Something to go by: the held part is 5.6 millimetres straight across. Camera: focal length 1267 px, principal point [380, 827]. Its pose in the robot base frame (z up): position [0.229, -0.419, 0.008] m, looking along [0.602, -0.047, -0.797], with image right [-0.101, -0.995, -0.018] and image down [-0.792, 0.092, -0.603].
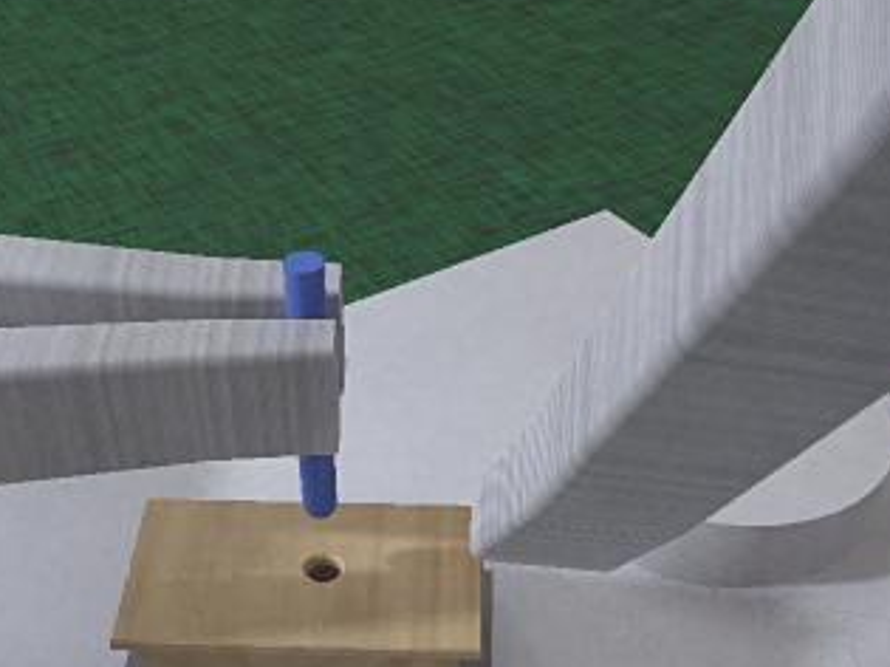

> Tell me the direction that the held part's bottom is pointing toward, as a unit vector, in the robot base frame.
[0.00, 0.00, -1.00]
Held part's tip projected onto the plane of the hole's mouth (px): [324, 563]

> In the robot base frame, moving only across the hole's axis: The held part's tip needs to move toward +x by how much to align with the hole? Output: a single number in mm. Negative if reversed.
-1.0

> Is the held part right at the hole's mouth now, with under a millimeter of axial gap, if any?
No
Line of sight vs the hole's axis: 49 degrees
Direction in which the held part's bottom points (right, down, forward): [0.02, 0.60, 0.80]
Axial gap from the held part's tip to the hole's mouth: 10.1 mm
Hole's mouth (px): [323, 567]

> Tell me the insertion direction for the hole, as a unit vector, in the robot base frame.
[0.00, 0.00, -1.00]
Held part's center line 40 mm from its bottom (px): [304, 276]

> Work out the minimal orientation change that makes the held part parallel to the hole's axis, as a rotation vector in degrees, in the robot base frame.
[0, 0, 0]

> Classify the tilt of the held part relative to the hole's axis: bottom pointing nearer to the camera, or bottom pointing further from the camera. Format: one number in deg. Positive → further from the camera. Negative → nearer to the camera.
0
